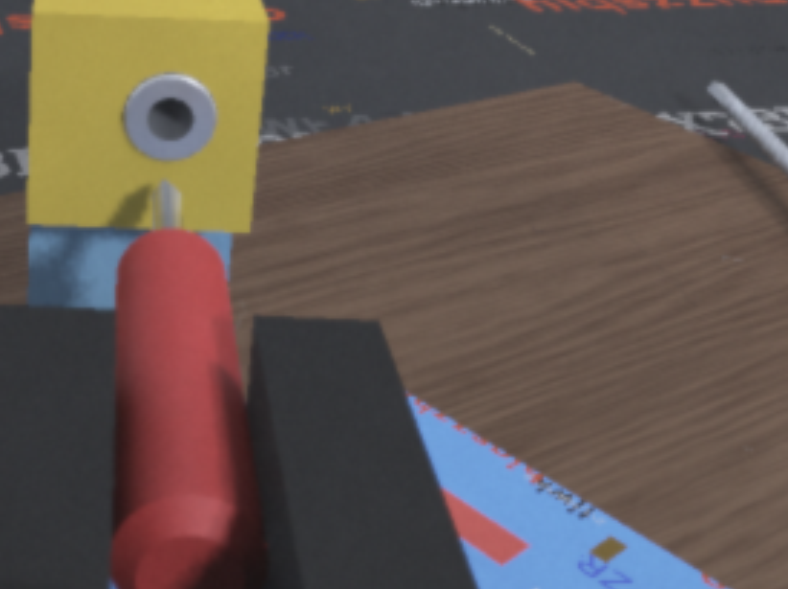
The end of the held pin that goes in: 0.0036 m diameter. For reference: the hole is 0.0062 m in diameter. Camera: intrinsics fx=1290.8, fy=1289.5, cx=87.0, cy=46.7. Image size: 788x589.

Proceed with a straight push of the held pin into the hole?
No. Swing the held pin's back end 2.9° further from the camera, pivoting on its tip. Shift the held pin 1.7 mm to the right and 6.5 mm nearer to the camera. Then push it straight in.
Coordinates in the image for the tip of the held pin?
[164, 181]
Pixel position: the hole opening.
[170, 119]
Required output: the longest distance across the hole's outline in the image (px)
47
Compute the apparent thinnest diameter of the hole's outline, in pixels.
43
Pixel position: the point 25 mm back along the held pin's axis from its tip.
[170, 268]
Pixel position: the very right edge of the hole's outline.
[193, 116]
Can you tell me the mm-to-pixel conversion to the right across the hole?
7.6
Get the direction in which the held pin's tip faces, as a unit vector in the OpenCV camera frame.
[0.03, -0.29, 0.96]
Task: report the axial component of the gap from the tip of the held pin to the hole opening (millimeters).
4.6
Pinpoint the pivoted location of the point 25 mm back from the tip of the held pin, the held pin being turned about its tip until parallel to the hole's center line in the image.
[175, 277]
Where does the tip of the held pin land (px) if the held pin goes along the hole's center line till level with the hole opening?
[163, 165]
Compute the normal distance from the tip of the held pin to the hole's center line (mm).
6.7
